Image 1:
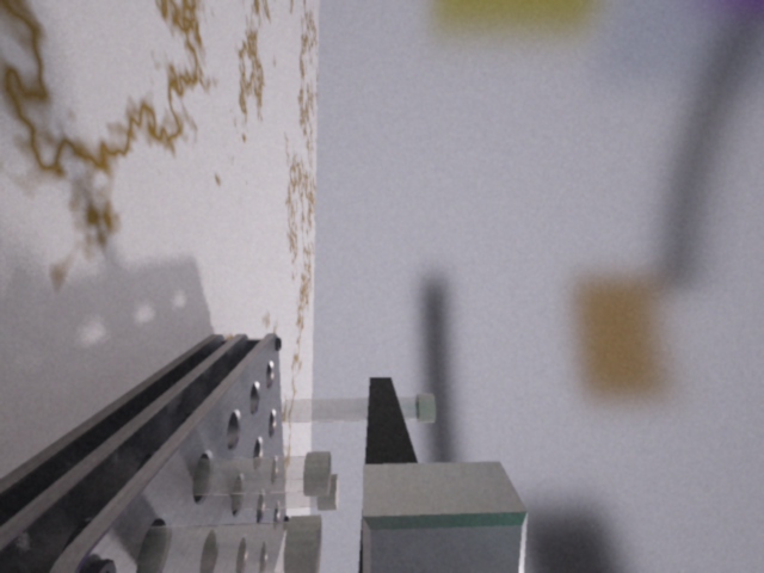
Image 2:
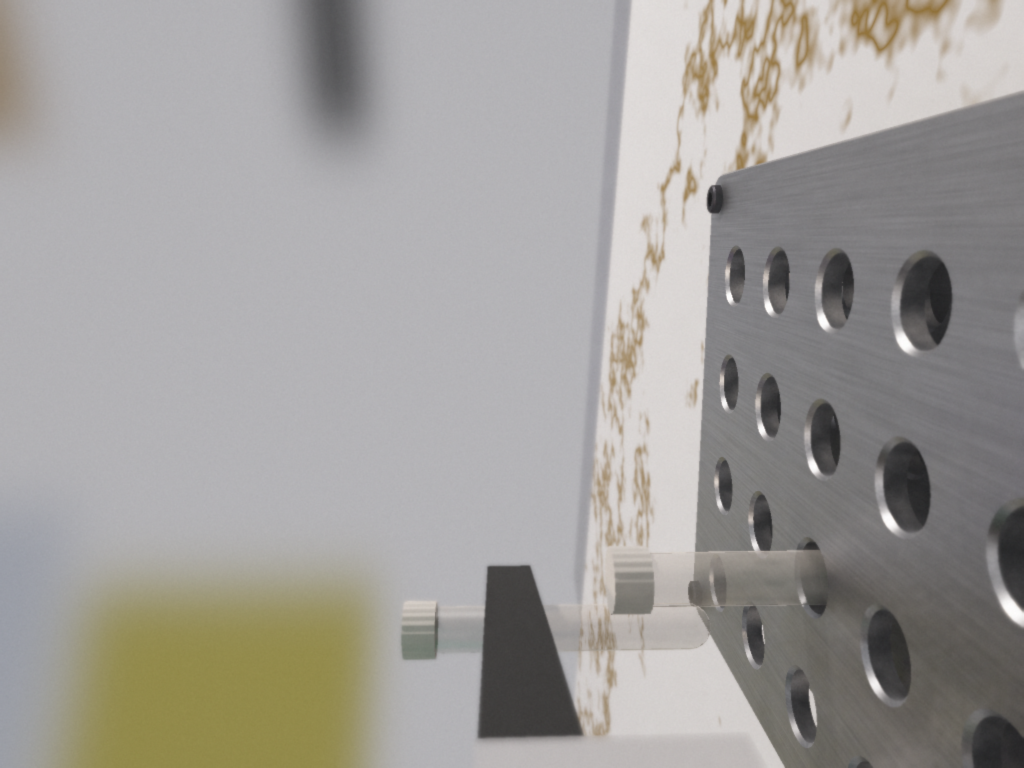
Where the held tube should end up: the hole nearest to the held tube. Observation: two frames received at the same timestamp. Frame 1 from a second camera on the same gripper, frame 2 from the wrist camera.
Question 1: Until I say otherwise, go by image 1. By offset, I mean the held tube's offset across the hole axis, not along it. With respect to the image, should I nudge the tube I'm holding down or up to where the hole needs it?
up
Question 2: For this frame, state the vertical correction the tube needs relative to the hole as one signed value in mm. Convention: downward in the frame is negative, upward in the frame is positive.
+4.9 mm
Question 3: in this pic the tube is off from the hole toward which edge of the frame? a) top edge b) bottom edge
b
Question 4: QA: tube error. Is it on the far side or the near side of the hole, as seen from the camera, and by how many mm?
Near side, 1.2 mm
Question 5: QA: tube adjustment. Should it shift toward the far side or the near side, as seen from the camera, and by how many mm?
Far side, 1.2 mm
